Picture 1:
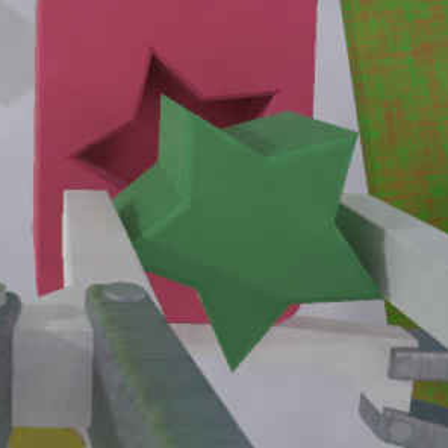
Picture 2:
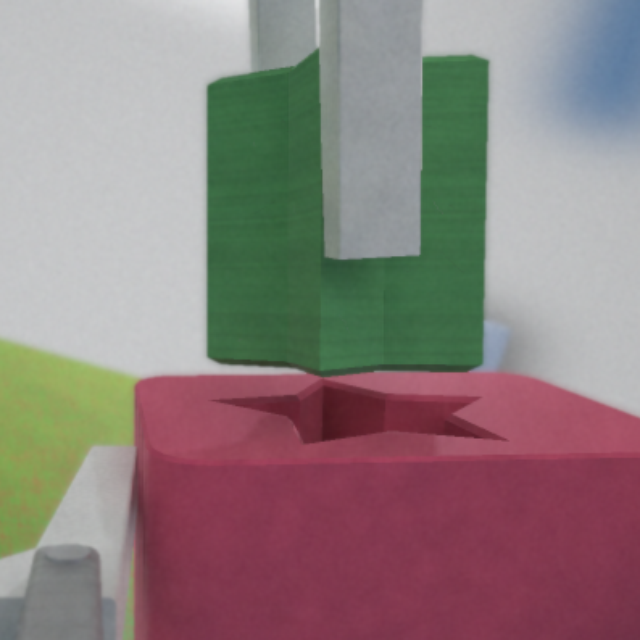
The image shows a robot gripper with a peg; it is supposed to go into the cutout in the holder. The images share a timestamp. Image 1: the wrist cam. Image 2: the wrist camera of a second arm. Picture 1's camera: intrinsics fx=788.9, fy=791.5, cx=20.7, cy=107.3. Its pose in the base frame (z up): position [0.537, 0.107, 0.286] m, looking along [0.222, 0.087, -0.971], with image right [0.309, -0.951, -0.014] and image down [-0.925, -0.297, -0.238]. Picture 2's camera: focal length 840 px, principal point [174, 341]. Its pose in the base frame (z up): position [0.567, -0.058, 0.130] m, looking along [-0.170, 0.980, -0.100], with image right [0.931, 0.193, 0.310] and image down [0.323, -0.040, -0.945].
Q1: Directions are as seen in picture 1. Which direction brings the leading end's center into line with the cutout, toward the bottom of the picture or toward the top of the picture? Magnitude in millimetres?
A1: 4.6 mm up
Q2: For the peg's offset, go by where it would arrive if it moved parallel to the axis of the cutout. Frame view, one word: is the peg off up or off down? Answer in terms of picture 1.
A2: down
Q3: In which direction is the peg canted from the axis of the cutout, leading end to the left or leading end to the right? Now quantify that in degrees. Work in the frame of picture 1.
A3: 5° right
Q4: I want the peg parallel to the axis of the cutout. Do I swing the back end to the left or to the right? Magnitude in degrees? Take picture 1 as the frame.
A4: 5° right
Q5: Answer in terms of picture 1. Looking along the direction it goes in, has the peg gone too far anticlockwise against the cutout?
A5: Yes
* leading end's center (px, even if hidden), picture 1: [210, 185]
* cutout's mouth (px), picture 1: [184, 158]
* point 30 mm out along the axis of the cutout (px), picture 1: [218, 181]
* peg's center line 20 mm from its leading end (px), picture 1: [226, 204]
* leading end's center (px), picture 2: [343, 365]
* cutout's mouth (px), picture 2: [361, 408]
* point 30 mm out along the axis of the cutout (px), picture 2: [369, 227]
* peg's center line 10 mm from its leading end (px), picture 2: [344, 302]
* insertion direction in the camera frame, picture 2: [-0.01, 0.99, 0.15]
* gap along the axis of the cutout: 8.2 mm
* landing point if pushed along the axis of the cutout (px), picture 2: [341, 414]
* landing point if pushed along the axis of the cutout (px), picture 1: [201, 179]
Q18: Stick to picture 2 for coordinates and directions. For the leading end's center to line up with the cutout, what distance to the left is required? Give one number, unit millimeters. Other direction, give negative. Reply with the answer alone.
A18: -3.1
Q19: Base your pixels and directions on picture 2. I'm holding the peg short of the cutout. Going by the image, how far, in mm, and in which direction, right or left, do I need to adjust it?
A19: 3.1 mm, right
